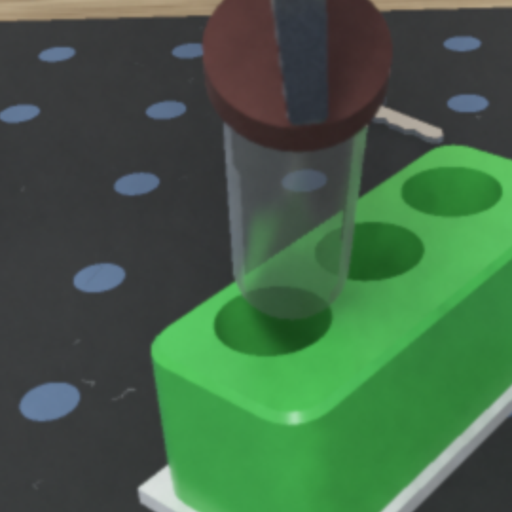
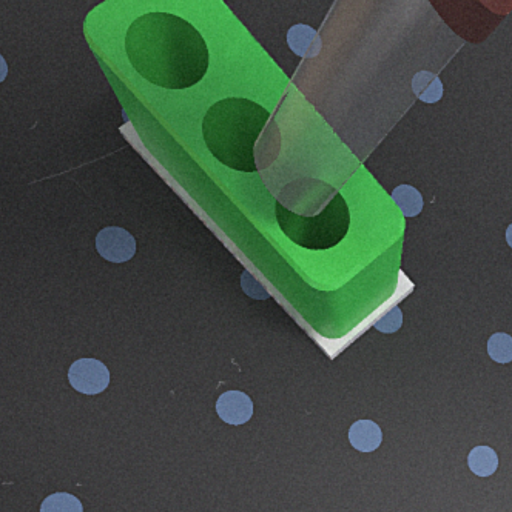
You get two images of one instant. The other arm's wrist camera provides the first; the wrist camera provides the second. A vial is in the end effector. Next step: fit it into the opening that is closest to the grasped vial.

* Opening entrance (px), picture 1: x=273, y=319
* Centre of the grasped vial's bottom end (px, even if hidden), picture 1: x=290, y=267
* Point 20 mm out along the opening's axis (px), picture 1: x=265, y=234
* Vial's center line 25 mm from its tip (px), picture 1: x=292, y=210
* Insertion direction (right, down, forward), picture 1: [0.05, 0.88, 0.48]
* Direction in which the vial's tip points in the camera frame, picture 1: [-0.05, 0.49, 0.87]
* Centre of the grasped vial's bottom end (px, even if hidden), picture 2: x=290, y=177
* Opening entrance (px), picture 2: x=313, y=214
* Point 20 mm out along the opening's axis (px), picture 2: x=305, y=163
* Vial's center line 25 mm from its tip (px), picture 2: x=330, y=119
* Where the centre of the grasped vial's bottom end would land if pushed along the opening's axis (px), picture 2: x=294, y=197
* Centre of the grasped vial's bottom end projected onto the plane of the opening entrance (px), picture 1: x=293, y=301
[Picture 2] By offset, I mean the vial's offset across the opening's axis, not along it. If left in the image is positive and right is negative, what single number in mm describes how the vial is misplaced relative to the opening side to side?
+4.9 mm
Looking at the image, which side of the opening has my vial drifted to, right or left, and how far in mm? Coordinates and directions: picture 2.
Left, 4.9 mm
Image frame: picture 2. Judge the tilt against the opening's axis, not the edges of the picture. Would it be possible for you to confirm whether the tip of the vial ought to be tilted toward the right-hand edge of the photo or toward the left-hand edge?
It ought to be tilted toward the right-hand edge.
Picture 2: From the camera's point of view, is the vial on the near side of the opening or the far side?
The far side.
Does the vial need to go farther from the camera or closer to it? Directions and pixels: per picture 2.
Closer to the camera, by 5.5 mm.
